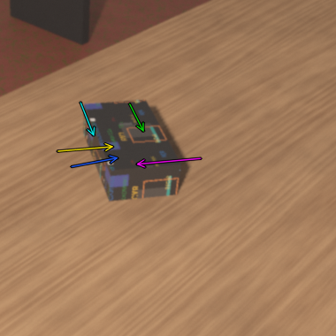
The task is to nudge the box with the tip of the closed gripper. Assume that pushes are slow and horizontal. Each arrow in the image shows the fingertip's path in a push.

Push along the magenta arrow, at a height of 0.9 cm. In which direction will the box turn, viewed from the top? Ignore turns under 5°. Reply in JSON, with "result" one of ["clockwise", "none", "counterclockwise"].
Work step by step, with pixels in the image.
The push goes from (200, 158) to (137, 164).
In the image, it goes mostly left.
The center of mass is at (128, 147). Projected to the push's height, it's at (128, 152).
The push's line passes below the center of mass.
Pushing left, below the center of mass, turns it clockwise.
Answer: {"result": "clockwise"}
